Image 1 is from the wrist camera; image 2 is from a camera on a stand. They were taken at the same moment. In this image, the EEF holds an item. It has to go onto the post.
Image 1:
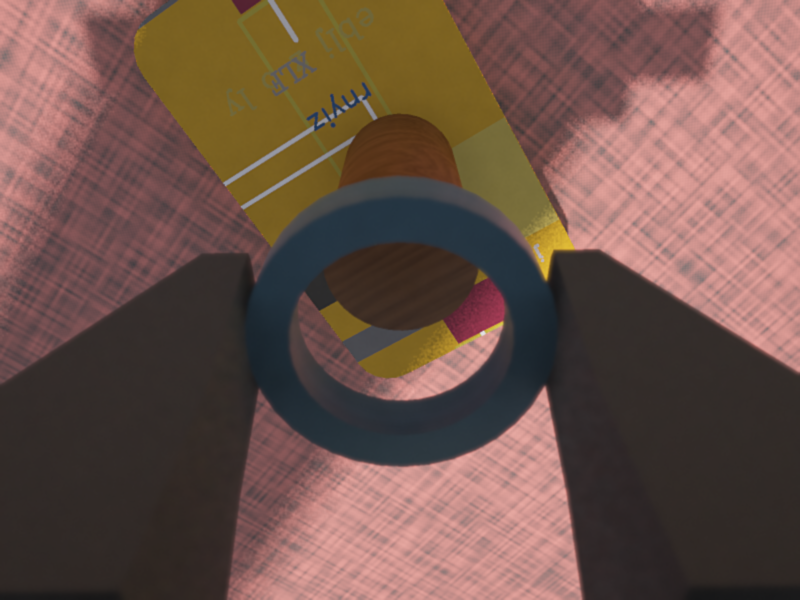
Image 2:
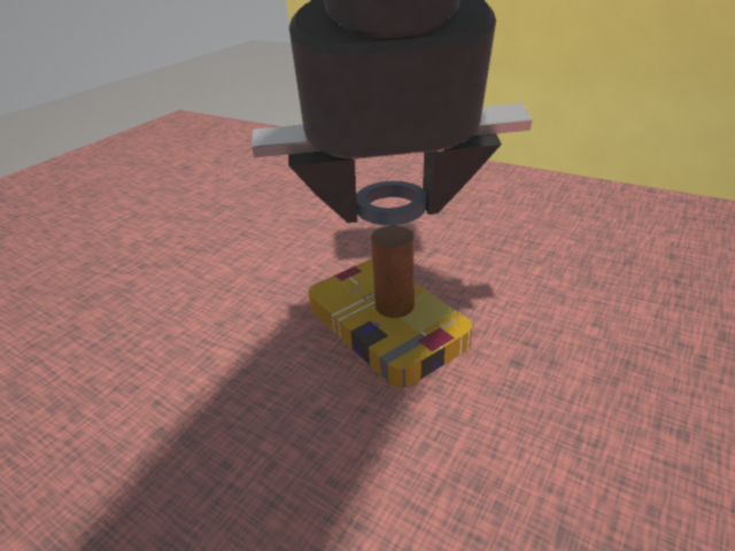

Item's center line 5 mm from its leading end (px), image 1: (401, 335)
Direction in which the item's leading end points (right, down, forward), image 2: [0.07, 0.81, 0.58]
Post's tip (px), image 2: (392, 236)
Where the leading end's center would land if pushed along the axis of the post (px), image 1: (400, 261)
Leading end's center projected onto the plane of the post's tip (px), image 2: (392, 236)
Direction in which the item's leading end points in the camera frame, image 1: [0.00, -0.46, 0.89]
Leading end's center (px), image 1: (401, 315)
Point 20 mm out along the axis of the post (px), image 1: (401, 332)
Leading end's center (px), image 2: (391, 208)
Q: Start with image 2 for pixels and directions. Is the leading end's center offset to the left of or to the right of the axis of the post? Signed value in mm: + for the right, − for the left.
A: -0.1
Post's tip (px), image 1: (400, 262)
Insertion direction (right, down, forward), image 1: [0.00, -0.46, 0.89]
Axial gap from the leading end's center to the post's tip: 15.9 mm
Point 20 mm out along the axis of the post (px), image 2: (391, 201)
